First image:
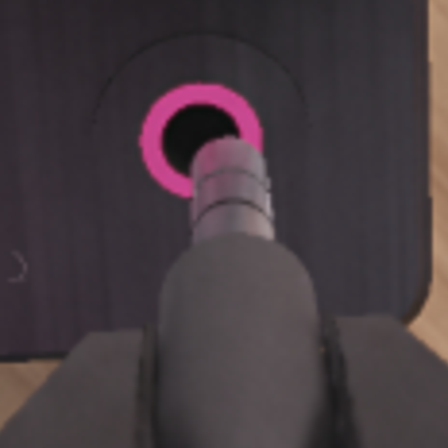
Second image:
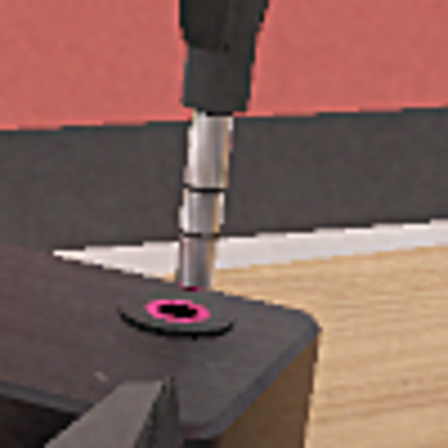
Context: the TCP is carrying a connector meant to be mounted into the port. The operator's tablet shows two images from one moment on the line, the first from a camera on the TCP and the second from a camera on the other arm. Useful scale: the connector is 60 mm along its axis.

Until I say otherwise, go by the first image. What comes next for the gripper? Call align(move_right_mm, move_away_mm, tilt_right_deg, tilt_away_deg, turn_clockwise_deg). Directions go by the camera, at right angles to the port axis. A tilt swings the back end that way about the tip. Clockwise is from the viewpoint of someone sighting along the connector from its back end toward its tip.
align(-2.2, -1.4, 0, 0, 0)
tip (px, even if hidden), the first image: (228, 170)
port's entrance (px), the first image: (201, 141)
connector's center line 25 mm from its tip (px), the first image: (235, 278)
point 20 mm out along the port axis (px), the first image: (203, 220)
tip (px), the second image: (193, 287)
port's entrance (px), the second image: (177, 310)
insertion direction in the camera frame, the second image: [-0.13, 0.94, 0.32]
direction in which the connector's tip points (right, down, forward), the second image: [-0.13, 0.94, 0.32]
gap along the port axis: 4 mm
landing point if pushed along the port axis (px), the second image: (190, 309)
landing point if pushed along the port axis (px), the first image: (227, 156)
